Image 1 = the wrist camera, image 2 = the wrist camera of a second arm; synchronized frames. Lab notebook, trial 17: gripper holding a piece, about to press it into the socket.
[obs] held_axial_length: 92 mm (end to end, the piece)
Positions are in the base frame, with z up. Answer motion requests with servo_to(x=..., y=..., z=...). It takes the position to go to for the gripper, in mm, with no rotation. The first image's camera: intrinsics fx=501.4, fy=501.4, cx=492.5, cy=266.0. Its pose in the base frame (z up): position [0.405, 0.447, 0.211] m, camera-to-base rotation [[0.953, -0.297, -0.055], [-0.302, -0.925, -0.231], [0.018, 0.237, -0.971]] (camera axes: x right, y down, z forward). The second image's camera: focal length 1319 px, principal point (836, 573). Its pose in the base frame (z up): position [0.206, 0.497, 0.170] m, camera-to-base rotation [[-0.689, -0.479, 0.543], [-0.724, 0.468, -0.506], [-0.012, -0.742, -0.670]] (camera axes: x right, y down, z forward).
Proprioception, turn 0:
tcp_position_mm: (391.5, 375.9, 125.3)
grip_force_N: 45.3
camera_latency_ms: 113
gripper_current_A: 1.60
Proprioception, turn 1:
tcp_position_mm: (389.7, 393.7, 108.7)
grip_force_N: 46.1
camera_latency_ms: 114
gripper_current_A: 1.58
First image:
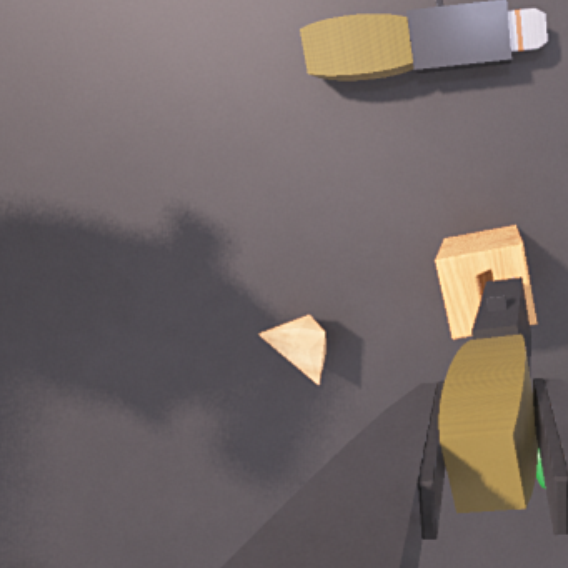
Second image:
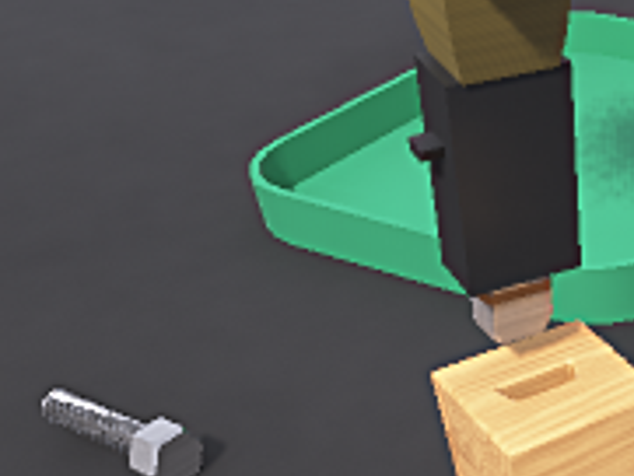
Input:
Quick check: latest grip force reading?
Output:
46.1 N
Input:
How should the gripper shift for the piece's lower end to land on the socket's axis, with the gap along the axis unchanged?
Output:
servo_to(x=381.4, y=395.6, z=108.7)
